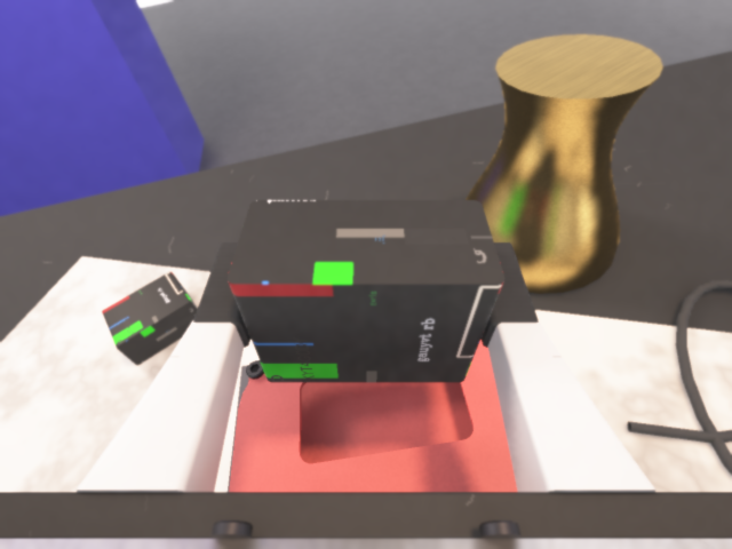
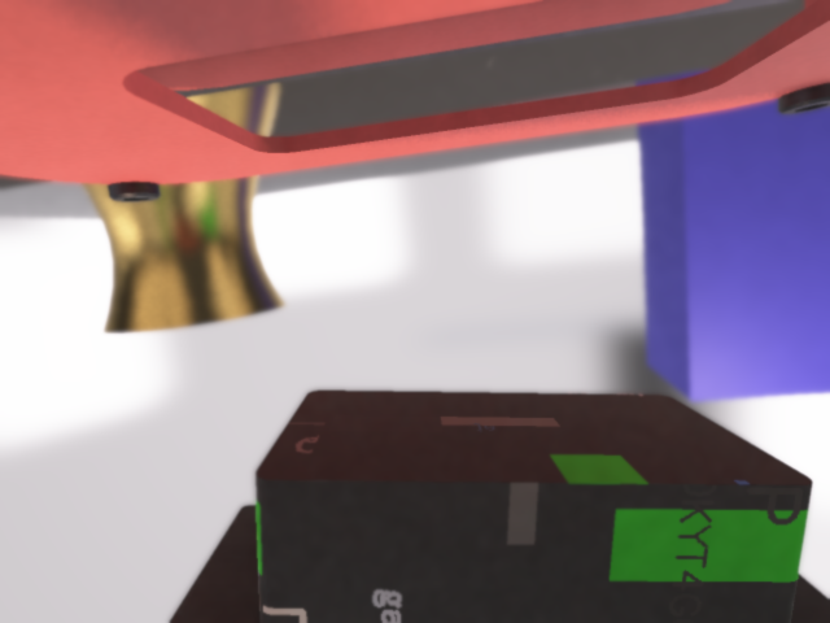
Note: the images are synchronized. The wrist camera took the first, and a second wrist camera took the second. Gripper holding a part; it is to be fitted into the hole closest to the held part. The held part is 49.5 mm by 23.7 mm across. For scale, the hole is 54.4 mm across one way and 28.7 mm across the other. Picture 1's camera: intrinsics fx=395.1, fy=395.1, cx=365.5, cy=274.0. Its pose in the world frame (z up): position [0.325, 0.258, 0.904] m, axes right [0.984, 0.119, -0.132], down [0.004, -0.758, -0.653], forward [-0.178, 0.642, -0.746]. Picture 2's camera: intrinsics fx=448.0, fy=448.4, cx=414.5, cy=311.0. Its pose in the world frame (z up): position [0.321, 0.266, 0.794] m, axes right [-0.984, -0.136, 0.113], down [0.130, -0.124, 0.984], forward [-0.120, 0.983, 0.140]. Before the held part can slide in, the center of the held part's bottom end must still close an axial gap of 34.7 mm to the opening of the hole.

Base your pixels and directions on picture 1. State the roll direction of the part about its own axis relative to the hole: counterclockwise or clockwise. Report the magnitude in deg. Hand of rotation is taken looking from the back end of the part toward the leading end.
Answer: 6° clockwise
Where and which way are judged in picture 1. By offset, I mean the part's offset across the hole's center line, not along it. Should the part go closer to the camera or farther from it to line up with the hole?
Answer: Closer
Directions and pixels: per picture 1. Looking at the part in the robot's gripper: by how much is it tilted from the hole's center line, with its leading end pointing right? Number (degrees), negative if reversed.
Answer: -8
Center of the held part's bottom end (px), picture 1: (365, 341)
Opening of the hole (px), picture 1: (381, 406)
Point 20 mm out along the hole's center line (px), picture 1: (374, 378)
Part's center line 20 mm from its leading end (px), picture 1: (365, 293)
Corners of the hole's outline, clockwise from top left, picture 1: (299, 379), (453, 354), (477, 437), (299, 465)
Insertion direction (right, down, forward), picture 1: [0.13, 0.65, 0.75]
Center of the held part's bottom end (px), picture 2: (509, 426)
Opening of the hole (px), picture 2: (481, 87)
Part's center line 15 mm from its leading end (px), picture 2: (502, 548)
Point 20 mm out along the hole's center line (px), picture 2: (500, 299)
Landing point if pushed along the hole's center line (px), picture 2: (480, 98)
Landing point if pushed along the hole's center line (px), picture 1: (379, 396)
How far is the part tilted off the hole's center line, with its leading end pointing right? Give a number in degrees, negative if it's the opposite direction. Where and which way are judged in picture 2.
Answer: 8
